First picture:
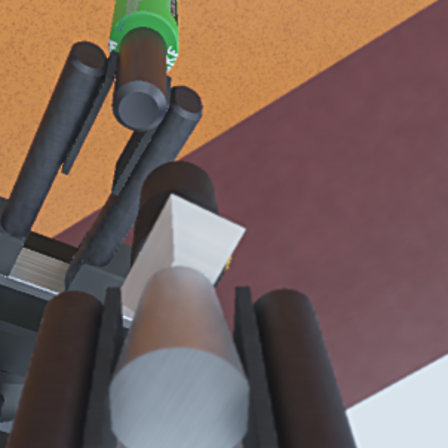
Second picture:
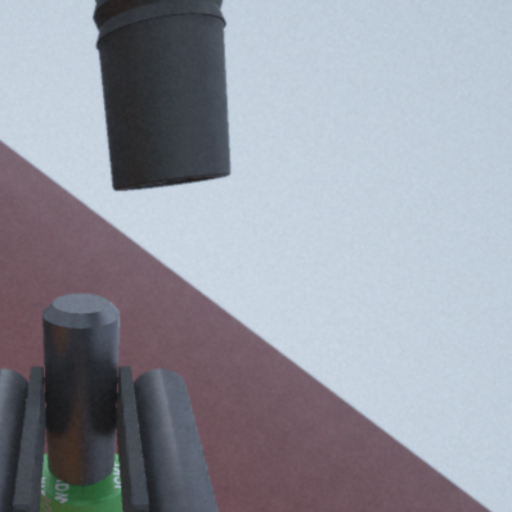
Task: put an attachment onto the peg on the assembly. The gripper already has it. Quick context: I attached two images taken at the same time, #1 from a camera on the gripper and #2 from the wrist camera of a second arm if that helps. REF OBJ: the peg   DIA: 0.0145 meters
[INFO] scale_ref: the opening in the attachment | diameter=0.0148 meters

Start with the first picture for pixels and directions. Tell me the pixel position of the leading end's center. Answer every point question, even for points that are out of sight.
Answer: [177, 196]

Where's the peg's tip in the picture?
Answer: [138, 110]

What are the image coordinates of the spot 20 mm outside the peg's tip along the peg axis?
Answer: [135, 151]

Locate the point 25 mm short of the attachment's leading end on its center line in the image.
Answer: [178, 238]

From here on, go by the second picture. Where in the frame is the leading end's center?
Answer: [170, 183]

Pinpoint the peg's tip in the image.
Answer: [81, 303]

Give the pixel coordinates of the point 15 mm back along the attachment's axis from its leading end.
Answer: [163, 80]

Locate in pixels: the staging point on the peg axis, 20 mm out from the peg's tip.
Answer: [81, 191]

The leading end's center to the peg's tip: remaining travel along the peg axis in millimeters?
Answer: 22.3 mm

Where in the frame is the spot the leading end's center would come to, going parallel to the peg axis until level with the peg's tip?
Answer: [161, 314]

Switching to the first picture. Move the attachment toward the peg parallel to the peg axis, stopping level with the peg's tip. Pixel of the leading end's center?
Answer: [177, 149]

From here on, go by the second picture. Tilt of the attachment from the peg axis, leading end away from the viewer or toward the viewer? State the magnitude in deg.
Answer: 13° toward

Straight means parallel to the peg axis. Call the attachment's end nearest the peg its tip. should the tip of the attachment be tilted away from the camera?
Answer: yes

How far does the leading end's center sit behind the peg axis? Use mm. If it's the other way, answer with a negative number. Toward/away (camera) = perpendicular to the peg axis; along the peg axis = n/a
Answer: -4.8

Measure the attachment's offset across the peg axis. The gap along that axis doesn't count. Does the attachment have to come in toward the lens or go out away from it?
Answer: out

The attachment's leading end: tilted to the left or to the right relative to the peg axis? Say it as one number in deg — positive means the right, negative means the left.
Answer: 8
